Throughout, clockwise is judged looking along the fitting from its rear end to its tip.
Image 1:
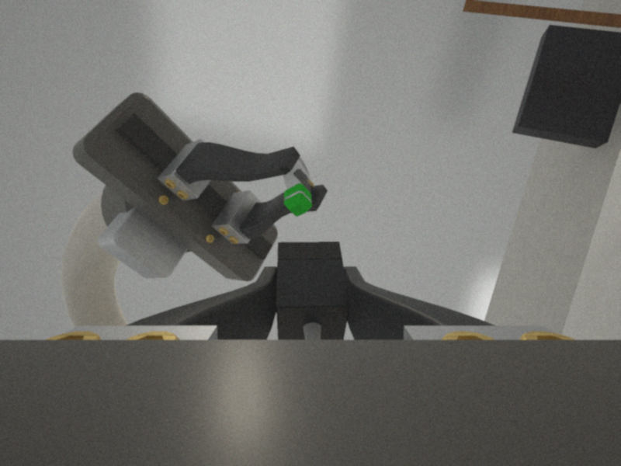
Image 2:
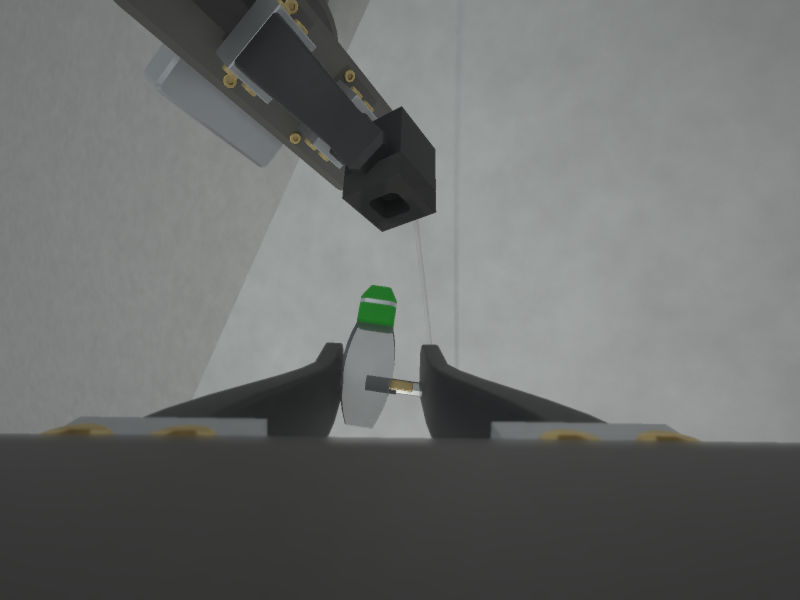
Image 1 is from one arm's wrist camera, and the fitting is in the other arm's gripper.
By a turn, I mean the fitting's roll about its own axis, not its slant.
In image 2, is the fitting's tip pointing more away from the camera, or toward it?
away
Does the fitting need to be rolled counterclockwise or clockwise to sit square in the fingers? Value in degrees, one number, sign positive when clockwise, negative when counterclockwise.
+0.3
